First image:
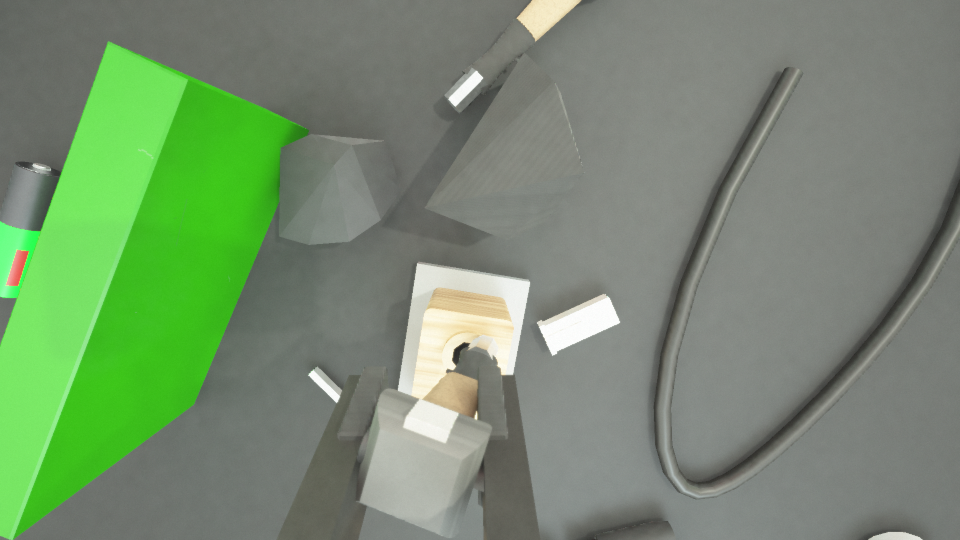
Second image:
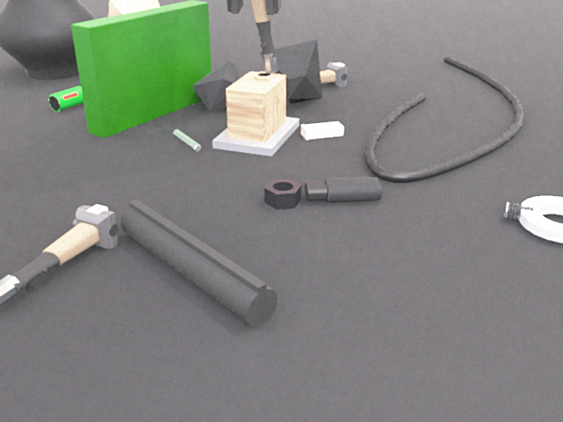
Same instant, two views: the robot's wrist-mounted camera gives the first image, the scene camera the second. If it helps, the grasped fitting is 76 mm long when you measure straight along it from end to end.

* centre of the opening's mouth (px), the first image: (467, 357)
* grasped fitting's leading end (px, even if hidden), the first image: (484, 348)
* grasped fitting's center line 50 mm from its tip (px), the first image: (447, 413)
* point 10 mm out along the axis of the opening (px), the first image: (467, 368)
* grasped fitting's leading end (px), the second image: (272, 72)
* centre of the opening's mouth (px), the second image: (264, 74)
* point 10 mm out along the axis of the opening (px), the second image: (263, 61)
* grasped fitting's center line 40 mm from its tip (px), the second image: (262, 15)
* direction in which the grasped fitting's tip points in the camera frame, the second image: [0.17, 0.89, 0.42]
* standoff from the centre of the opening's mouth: 1 mm
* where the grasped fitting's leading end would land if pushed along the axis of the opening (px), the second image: (272, 73)
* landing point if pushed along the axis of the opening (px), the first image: (484, 347)
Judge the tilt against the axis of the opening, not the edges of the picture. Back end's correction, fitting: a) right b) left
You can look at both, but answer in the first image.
a
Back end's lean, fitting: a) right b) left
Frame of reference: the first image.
b
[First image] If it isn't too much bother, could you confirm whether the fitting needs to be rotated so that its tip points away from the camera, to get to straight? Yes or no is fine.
No
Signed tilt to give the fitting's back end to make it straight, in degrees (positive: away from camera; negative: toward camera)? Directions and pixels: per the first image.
+2°
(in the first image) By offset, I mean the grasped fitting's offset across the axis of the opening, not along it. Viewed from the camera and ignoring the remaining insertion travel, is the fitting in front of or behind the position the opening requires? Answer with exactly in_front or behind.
in_front
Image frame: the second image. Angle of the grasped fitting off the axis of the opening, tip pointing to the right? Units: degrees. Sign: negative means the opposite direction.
10
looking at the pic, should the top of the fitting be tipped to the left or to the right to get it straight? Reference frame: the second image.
right
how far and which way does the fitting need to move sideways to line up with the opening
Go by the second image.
6 mm left
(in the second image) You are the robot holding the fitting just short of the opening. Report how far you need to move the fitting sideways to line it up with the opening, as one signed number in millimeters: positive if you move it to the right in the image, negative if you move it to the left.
-6 mm
